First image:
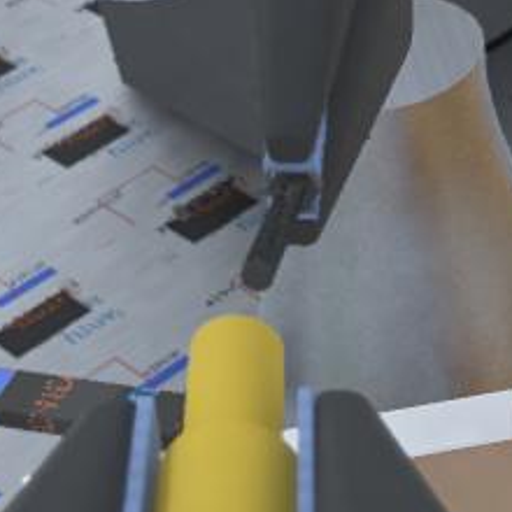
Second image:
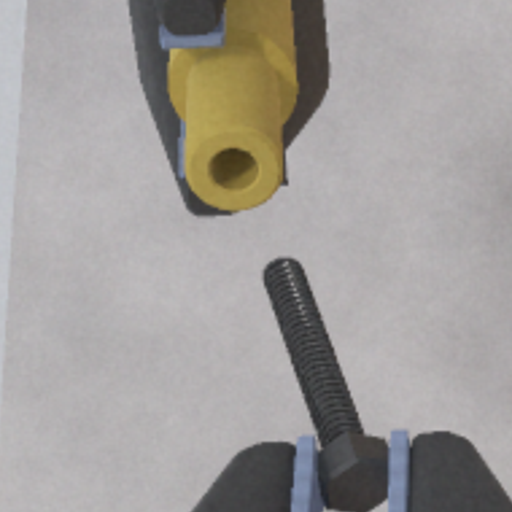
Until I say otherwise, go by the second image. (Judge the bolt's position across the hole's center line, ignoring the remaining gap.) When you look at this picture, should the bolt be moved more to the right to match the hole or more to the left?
left

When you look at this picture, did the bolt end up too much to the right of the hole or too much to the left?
right

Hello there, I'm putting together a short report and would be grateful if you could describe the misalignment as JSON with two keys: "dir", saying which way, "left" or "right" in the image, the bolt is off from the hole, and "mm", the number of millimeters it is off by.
{"dir": "right", "mm": 3}

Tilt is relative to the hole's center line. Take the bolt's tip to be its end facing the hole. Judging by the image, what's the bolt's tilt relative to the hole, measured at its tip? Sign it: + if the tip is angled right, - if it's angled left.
-10°

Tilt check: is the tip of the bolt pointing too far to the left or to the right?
left

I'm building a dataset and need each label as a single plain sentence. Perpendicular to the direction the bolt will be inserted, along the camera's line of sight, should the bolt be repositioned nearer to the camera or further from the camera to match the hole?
It should be repositioned nearer to the camera.

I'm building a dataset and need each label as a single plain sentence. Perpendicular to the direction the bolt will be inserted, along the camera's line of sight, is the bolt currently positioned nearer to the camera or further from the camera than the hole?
It is positioned further from the camera.

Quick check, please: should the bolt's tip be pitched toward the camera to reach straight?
No

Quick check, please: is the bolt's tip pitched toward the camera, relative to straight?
Yes

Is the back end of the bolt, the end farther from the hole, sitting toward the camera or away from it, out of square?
Away from it
